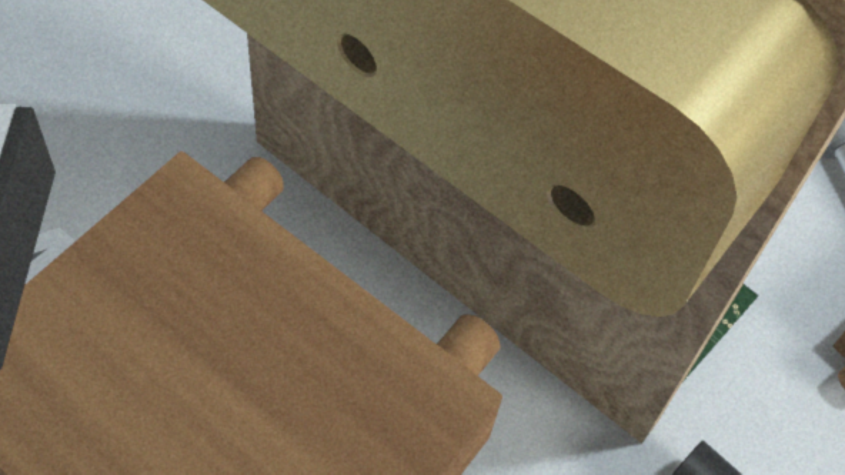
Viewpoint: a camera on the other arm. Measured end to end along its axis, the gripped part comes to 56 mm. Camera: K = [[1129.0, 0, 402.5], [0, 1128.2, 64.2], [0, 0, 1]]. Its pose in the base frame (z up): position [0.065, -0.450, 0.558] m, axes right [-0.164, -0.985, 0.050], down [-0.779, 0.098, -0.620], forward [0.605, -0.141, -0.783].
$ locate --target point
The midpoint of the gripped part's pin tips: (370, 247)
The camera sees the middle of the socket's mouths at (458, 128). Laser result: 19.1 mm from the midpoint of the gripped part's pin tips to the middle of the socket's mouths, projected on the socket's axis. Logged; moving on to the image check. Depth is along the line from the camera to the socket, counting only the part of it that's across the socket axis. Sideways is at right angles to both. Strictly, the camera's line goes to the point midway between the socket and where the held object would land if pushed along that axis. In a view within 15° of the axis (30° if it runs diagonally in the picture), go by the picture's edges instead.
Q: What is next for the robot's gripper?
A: Shift the gripped part 3.5 mm toward the top of the picture and 10.0 mm nearer to the camera. Then push it straight in.
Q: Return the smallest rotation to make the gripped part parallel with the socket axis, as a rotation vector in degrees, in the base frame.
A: [-1, 0, -2]
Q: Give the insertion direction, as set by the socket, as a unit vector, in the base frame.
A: [0.64, -0.77, 0.00]
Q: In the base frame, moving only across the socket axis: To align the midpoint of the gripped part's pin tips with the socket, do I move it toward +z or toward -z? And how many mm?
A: +z, 10.6 mm
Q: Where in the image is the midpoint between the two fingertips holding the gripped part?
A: (238, 388)
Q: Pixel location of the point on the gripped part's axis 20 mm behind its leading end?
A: (277, 345)
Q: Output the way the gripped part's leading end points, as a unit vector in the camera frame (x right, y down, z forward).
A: [0.62, -0.58, 0.52]
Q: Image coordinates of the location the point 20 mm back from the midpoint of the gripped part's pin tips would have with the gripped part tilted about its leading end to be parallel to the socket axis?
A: (274, 343)
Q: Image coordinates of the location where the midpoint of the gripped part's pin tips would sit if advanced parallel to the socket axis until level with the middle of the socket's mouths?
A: (452, 167)
